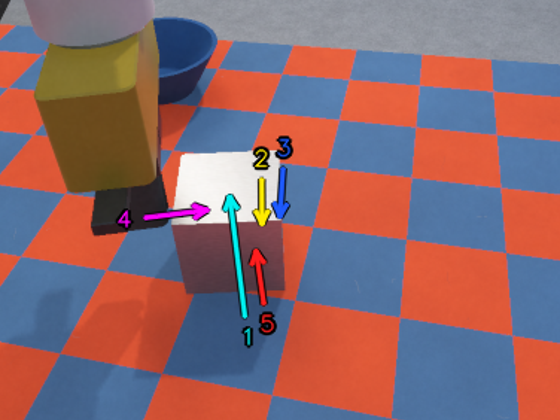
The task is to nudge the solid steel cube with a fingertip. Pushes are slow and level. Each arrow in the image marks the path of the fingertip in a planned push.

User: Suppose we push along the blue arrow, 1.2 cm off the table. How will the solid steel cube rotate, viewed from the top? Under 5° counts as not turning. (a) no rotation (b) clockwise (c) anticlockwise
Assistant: b
